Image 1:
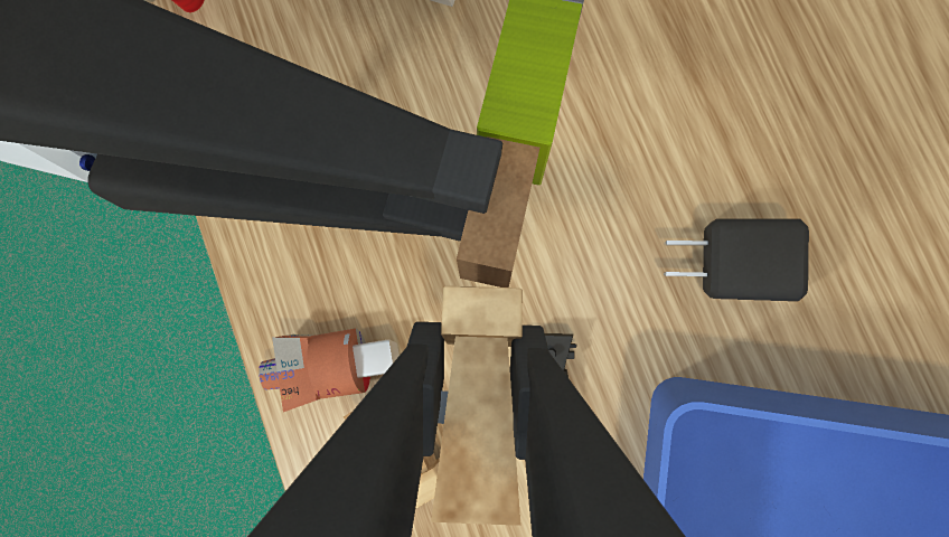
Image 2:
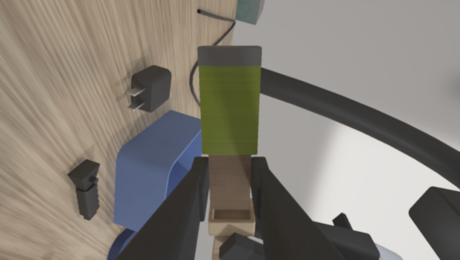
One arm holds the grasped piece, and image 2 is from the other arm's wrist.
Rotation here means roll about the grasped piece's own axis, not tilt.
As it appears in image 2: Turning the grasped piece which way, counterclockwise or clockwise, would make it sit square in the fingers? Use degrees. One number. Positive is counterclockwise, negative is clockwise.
0
